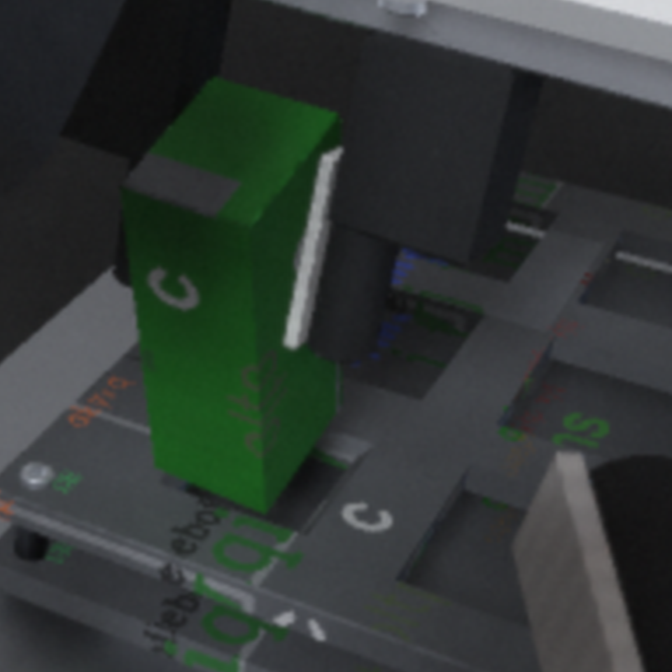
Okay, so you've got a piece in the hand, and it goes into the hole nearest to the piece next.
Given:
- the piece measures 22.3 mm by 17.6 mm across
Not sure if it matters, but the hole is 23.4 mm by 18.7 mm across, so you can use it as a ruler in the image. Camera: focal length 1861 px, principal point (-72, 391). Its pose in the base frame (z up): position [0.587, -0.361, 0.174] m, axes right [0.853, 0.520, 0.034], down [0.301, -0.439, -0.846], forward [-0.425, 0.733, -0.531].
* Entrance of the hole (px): (268, 463)
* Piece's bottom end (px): (248, 437)
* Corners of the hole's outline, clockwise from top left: (241, 408), (358, 446), (299, 524), (176, 480)
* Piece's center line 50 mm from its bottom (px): (232, 175)
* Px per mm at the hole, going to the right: 7.0
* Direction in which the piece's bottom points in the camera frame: [0.17, 0.66, 0.73]
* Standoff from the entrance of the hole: 7.0 mm
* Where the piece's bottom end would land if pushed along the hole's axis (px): (242, 478)
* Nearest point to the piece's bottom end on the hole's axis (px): (275, 423)

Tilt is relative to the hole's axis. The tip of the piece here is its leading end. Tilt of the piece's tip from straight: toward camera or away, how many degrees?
Away, 18°

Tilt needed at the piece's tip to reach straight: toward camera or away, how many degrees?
Toward, 18°

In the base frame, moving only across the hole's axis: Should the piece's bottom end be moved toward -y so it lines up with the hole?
No

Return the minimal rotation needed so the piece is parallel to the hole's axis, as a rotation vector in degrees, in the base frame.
[-20, 2, 0]

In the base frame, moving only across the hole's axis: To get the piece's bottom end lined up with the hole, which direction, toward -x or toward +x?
+x

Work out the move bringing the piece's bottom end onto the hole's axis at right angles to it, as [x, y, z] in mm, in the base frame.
[1.7, 5.7, 0.0]

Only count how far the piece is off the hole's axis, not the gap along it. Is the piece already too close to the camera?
Yes

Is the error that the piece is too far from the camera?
No

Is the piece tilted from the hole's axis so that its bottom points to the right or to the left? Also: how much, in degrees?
Right, 8°

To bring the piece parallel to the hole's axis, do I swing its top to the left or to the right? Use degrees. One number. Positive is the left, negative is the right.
-8
